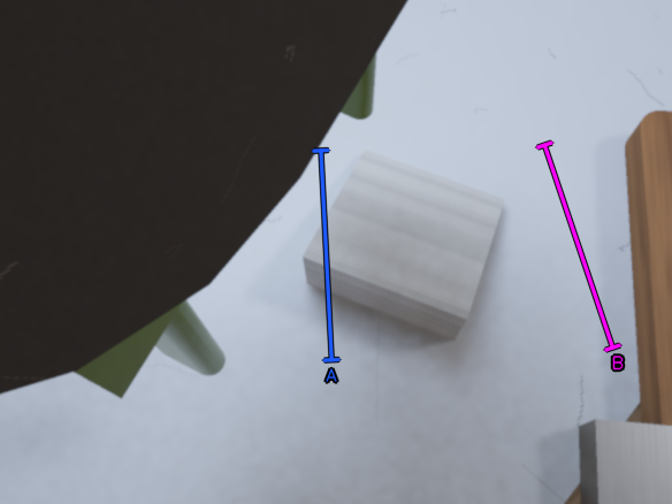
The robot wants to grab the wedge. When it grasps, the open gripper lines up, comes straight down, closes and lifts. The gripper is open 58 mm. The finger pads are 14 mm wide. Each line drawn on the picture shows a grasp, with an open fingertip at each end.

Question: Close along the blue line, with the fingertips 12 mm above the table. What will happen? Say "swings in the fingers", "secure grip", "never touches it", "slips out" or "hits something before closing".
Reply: slips out
